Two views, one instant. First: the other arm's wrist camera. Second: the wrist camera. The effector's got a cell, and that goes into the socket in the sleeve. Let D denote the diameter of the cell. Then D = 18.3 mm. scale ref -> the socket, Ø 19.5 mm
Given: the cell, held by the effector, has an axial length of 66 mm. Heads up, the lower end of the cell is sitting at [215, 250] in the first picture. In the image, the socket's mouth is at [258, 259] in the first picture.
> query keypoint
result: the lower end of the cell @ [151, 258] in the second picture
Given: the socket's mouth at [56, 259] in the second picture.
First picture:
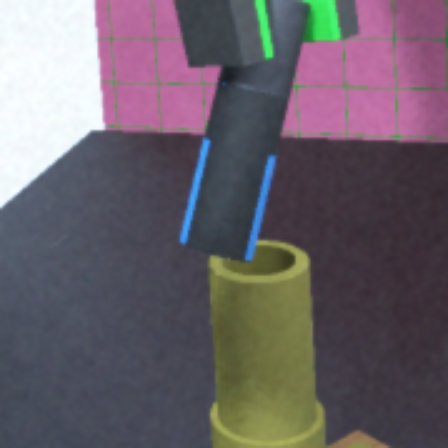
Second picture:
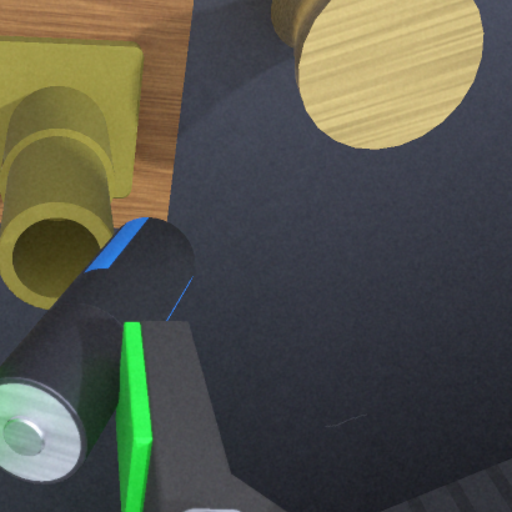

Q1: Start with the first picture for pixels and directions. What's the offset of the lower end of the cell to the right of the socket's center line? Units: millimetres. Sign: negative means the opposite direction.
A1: -11

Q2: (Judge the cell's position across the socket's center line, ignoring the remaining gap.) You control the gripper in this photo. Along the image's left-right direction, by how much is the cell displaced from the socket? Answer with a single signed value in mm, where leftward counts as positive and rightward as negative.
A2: +11 mm

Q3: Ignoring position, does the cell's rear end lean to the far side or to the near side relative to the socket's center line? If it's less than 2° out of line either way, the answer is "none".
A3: far side

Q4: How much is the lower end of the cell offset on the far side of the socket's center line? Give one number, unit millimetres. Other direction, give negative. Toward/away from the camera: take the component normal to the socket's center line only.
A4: -17

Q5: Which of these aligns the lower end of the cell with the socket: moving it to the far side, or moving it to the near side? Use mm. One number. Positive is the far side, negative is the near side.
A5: 17

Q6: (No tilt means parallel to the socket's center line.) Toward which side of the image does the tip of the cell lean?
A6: Left
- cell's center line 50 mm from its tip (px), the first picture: [262, 53]
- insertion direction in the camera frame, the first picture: [0.08, 0.99, 0.15]
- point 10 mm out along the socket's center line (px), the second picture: [56, 280]
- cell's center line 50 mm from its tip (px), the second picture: [64, 381]
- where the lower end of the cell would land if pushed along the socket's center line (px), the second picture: [147, 237]
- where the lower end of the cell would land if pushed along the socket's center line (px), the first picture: [218, 289]

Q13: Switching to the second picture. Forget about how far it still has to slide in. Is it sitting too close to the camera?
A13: Yes

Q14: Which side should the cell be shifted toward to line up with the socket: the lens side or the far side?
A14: the far side

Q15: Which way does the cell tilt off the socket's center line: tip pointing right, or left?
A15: right

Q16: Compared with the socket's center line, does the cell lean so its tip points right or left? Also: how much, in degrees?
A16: right, 21°
